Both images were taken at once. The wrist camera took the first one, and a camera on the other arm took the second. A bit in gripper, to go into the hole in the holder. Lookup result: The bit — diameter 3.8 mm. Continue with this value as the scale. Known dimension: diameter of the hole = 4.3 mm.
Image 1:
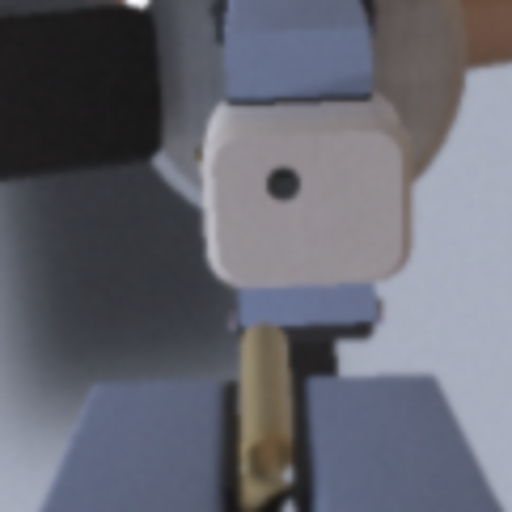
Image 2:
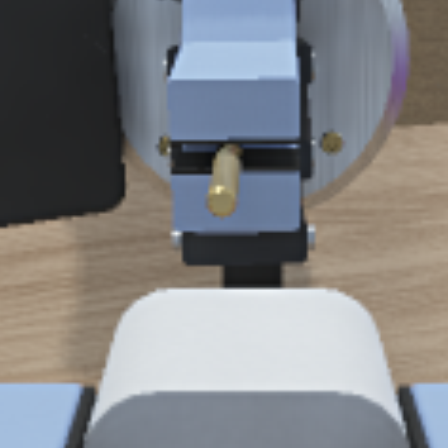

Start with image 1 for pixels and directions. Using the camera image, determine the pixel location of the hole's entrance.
(283, 184)

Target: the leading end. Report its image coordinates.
(264, 342)

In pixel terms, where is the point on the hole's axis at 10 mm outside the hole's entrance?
(283, 203)

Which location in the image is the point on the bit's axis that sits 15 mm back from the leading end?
(266, 412)

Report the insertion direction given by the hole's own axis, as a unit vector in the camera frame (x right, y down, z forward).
[-0.01, -0.40, 0.92]

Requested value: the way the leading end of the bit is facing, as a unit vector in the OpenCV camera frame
[-0.02, -0.42, 0.91]

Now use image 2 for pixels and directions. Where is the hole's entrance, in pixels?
(209, 401)

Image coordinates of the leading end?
(221, 203)

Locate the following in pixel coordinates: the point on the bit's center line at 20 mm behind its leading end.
(226, 170)

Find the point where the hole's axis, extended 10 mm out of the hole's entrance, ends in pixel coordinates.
(212, 358)

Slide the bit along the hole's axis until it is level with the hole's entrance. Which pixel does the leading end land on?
(208, 379)

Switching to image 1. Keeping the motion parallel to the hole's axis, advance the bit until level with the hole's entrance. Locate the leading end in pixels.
(267, 184)

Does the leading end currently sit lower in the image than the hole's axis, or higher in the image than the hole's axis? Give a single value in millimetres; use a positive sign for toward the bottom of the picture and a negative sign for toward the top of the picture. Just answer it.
+0.1

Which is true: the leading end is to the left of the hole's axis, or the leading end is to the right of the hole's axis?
Left
